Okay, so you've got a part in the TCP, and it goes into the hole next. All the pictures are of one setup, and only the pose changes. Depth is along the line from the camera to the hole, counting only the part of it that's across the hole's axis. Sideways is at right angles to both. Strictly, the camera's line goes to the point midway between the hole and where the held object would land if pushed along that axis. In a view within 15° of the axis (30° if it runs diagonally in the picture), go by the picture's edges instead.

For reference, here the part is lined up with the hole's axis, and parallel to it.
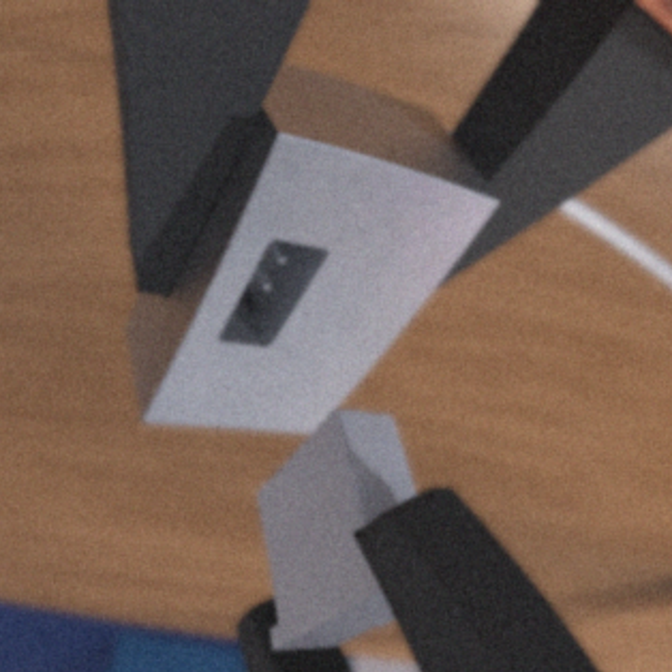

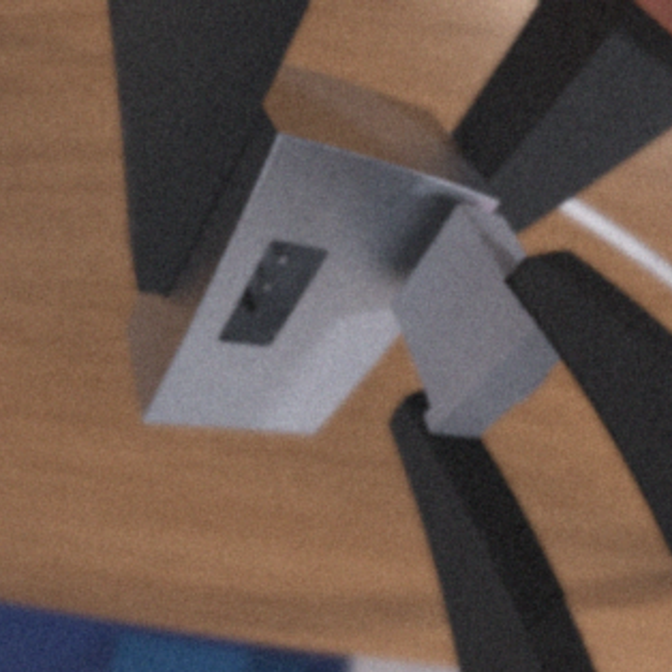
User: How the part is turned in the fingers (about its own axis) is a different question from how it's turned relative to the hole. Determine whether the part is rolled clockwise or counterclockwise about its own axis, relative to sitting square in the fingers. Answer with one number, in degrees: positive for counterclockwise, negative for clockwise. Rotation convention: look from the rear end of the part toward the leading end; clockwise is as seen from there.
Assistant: 0
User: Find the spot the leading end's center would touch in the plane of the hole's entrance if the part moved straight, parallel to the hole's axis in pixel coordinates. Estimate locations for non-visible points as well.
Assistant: (438, 249)

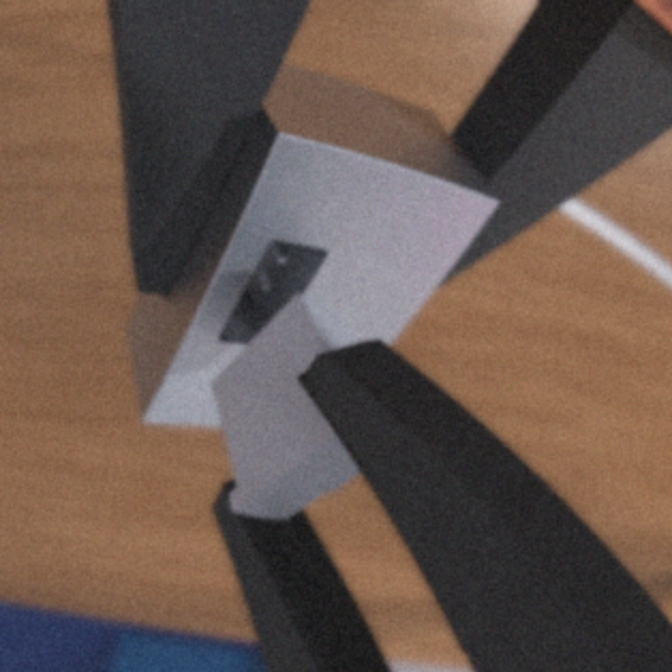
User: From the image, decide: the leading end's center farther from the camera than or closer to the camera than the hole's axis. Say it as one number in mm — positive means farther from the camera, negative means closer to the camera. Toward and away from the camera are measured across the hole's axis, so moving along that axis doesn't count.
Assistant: 2.4
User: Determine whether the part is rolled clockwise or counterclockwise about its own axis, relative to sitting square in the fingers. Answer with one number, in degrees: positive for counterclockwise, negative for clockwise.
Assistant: -16
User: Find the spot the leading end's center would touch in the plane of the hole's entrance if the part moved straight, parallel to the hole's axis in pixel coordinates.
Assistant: (262, 315)

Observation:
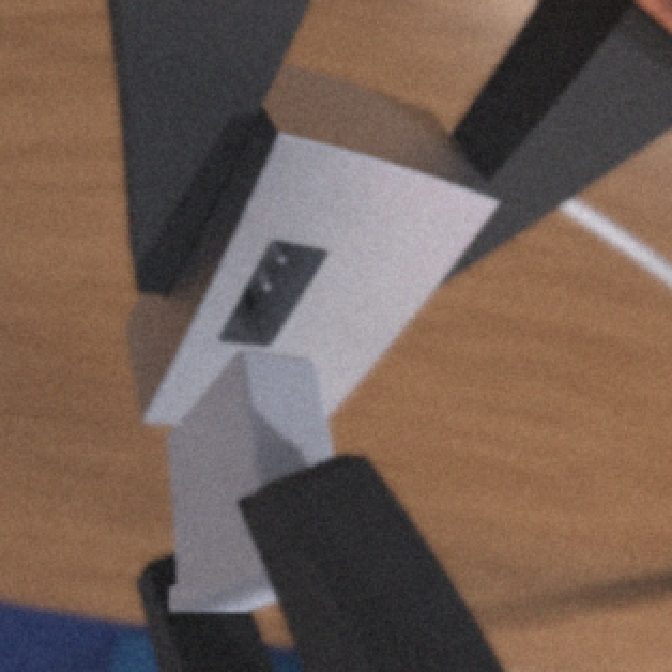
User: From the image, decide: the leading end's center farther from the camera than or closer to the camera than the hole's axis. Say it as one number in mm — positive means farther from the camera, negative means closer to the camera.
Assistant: -10.7
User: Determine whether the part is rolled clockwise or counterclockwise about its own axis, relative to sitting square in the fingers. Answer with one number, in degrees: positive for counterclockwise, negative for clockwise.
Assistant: 0
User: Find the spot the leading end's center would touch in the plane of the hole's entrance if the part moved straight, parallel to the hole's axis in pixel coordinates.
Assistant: (191, 246)

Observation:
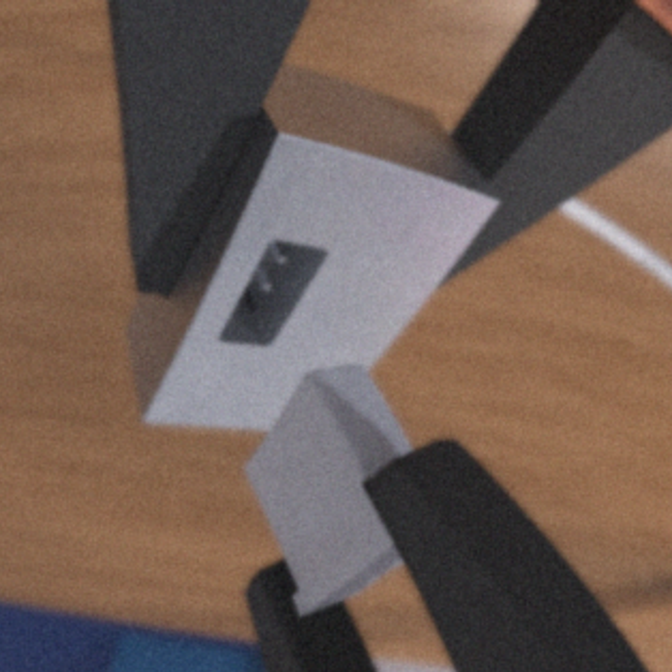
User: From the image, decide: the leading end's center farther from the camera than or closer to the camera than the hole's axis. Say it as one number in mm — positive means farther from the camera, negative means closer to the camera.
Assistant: -1.8
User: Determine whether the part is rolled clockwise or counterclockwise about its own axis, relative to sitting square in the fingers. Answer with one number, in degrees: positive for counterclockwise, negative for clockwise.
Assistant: 3
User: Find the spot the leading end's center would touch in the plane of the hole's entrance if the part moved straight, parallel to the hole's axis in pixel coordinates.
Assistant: (258, 290)

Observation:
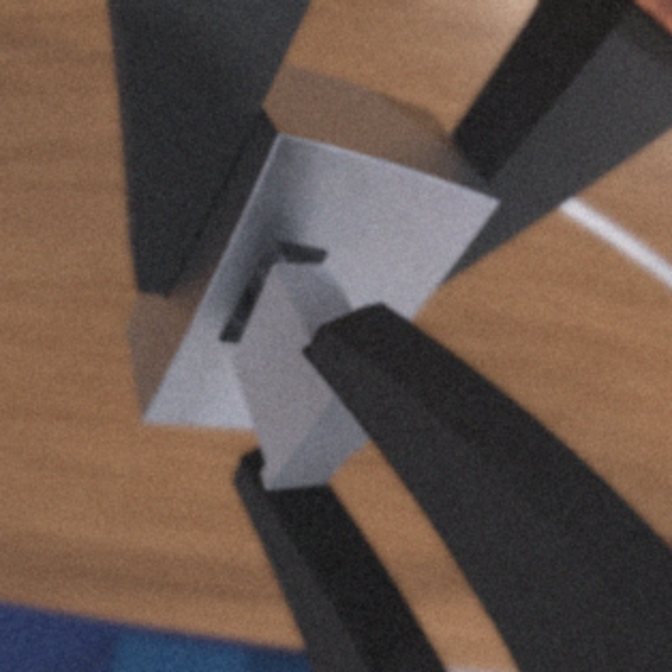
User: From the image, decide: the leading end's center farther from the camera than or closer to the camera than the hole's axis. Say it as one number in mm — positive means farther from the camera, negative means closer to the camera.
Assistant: 0.0
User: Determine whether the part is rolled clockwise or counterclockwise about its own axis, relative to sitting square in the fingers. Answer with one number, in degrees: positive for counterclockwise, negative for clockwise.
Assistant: 0
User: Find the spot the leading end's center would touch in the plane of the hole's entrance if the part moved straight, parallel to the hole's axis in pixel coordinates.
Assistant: (271, 298)

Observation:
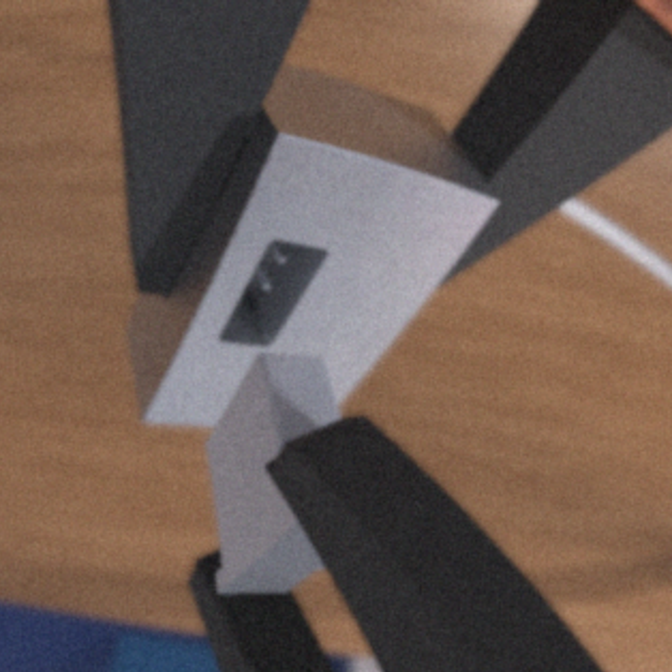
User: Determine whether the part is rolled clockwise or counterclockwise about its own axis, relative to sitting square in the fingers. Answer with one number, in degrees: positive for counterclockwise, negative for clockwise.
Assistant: 0
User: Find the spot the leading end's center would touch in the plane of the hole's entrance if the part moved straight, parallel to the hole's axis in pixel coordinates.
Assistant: (229, 294)

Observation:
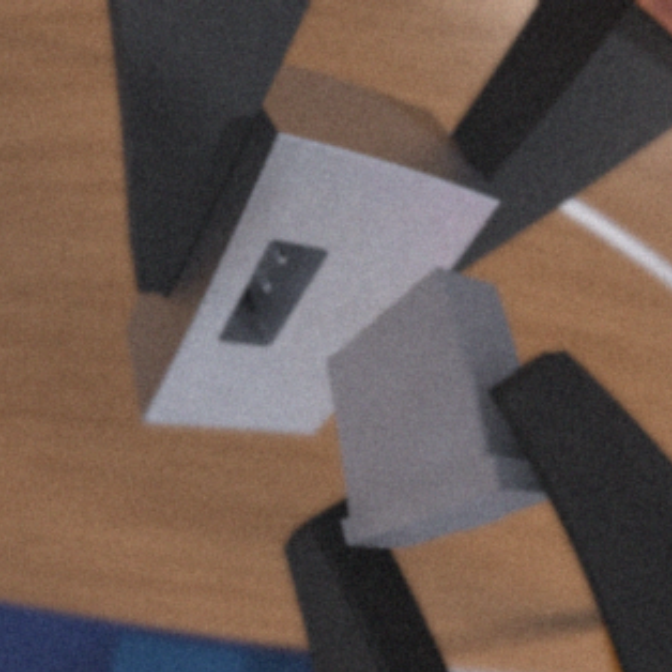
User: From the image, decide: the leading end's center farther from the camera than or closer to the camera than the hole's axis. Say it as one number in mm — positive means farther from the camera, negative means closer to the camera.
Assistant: -10.9
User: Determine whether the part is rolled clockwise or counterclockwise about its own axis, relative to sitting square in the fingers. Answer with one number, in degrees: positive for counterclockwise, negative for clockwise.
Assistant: 11
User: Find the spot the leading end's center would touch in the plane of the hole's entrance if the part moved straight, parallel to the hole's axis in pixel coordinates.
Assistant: (337, 188)
